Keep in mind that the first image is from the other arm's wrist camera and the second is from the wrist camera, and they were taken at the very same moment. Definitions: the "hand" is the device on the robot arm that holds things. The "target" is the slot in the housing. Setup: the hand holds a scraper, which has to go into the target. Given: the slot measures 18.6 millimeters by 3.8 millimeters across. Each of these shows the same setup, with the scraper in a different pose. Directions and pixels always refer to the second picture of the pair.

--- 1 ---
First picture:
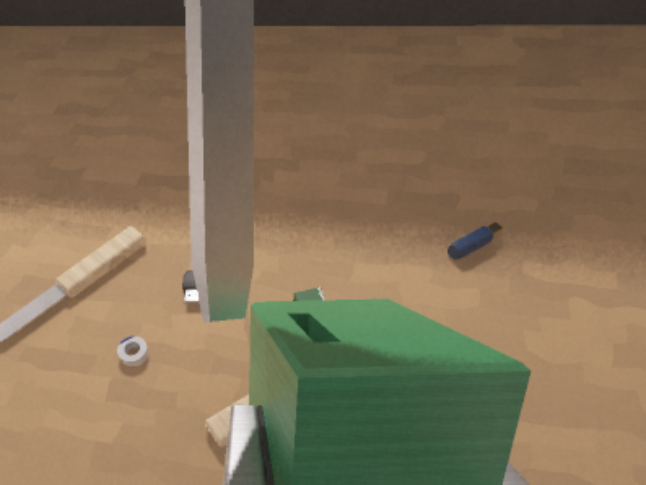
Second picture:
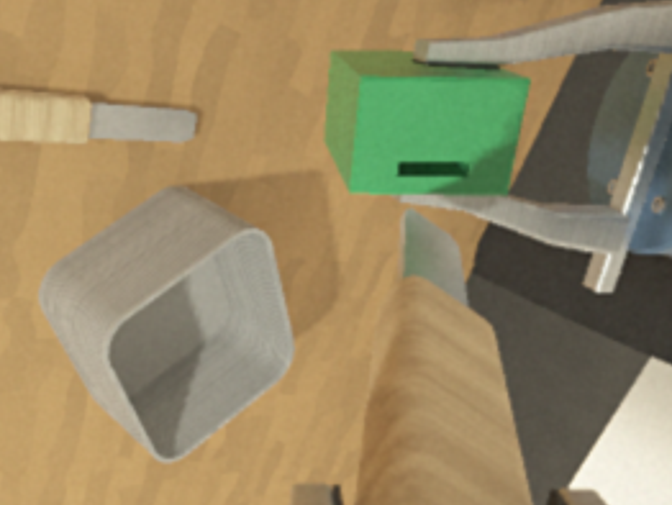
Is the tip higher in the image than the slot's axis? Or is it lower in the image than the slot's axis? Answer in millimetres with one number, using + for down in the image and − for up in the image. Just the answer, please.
13

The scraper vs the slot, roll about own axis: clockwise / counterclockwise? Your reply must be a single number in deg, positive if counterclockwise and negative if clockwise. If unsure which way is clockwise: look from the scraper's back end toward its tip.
-30

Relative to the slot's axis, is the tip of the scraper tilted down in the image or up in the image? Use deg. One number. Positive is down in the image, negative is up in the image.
0
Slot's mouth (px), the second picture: (433, 169)
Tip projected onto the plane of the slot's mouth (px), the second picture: (428, 221)

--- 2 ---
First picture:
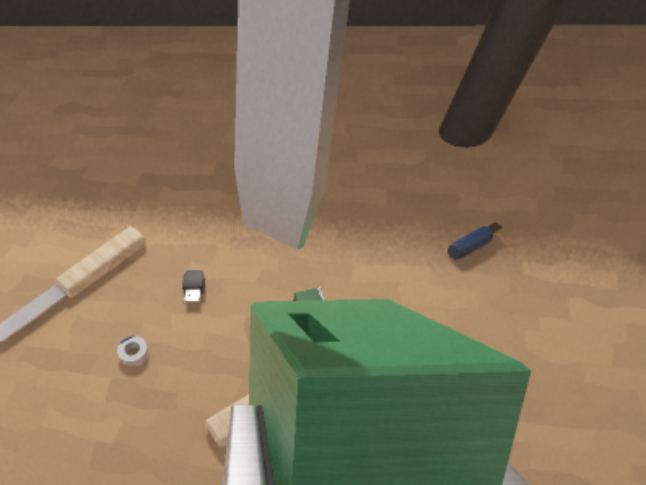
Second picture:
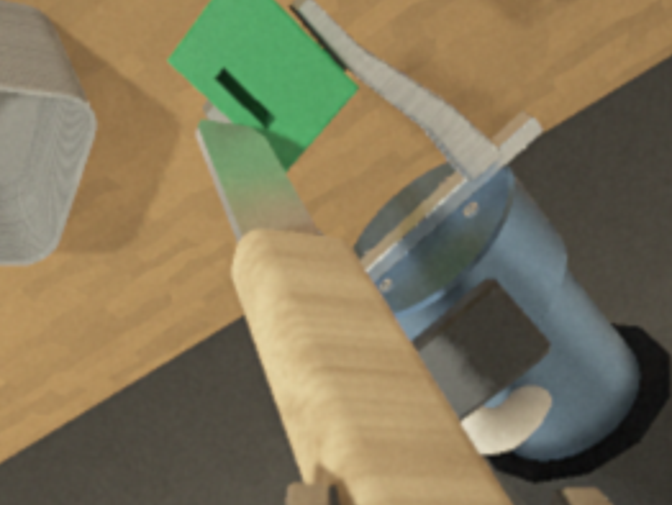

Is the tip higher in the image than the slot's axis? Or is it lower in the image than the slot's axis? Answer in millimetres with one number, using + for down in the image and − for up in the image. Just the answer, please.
4

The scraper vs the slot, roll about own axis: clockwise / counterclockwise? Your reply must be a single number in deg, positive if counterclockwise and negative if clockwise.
29

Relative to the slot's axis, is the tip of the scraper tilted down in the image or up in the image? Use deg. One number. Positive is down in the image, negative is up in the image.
-10
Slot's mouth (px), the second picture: (245, 98)
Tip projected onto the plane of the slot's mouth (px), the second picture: (226, 116)

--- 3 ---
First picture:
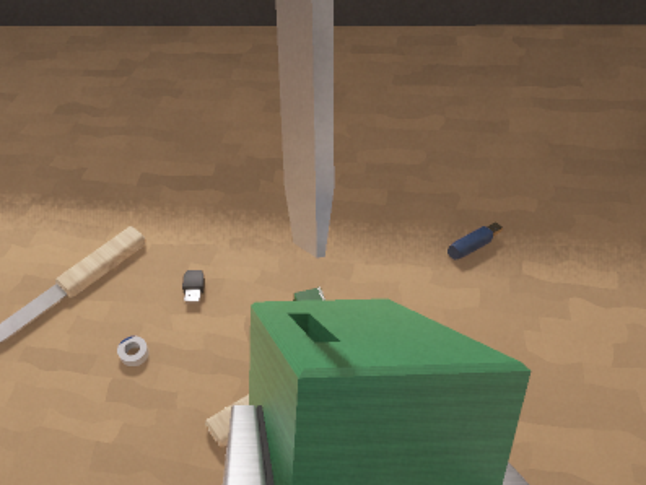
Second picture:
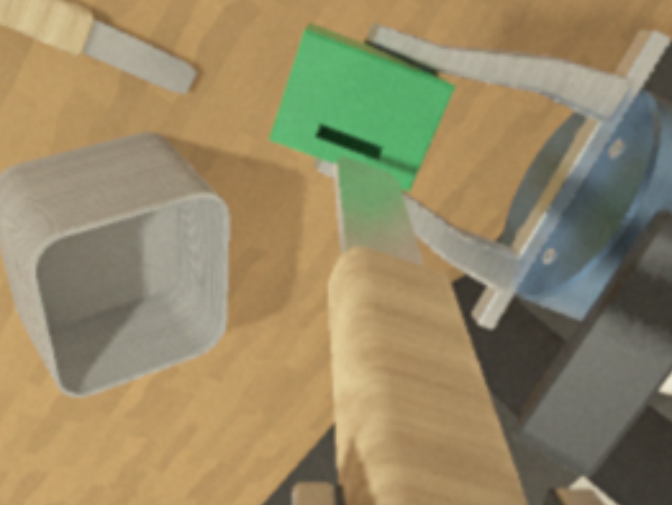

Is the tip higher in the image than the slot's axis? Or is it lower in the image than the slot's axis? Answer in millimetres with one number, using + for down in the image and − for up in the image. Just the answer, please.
4

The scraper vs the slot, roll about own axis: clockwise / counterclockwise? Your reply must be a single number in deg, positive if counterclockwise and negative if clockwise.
1

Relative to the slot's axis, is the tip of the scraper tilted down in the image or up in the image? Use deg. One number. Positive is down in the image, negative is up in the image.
-7
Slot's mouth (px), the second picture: (349, 142)
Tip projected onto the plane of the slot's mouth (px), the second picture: (362, 157)

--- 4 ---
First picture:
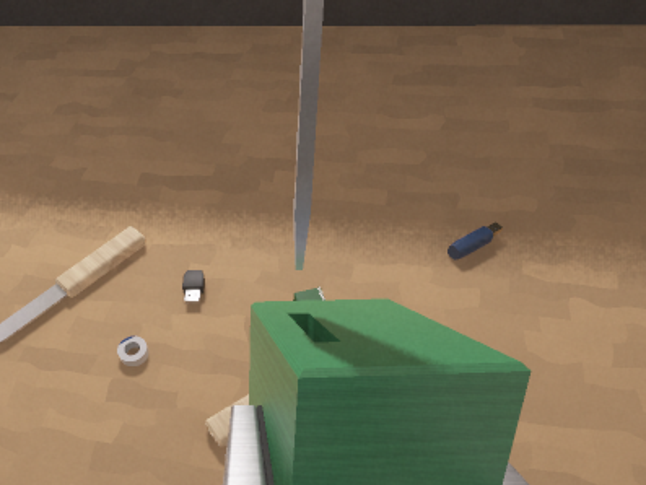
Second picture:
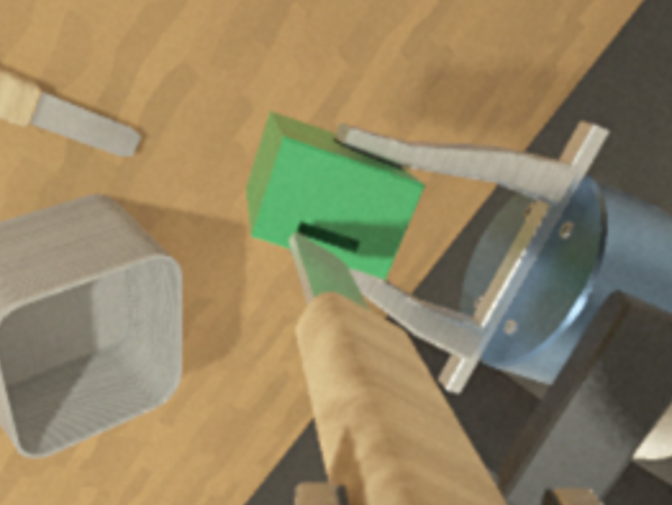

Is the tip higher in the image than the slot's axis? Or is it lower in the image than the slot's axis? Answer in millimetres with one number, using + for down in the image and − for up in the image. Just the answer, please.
0

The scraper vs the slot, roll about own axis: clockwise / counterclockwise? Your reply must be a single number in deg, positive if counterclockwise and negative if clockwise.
-12

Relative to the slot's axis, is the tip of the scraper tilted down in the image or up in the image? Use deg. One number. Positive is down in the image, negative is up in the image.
0
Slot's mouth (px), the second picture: (328, 237)
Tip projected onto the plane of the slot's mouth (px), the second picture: (312, 237)

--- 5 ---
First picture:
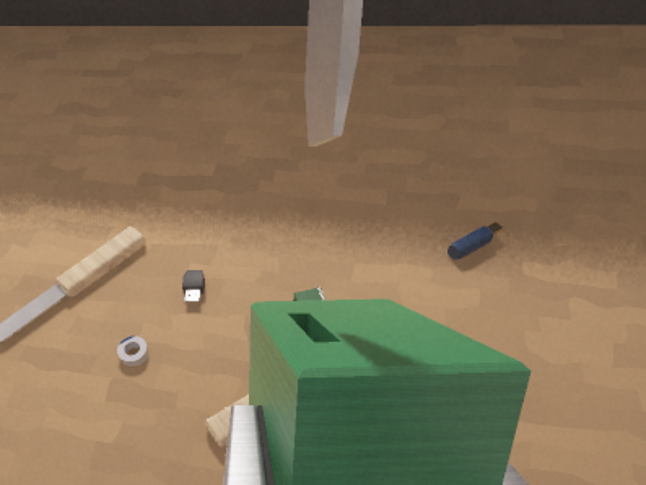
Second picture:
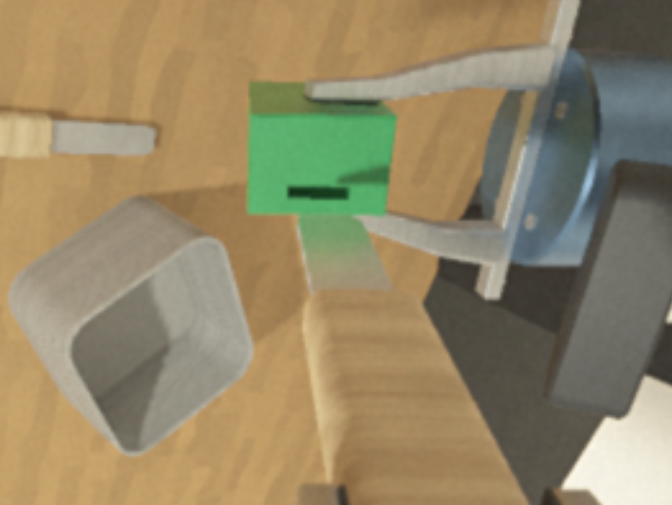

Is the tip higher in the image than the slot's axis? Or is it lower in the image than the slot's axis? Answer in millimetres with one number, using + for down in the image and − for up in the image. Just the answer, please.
0

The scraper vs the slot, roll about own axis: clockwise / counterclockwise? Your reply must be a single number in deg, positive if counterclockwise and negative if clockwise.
0

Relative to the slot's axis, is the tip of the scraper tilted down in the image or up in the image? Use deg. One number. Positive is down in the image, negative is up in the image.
0
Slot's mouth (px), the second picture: (318, 192)
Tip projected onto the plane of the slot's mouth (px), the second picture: (318, 192)
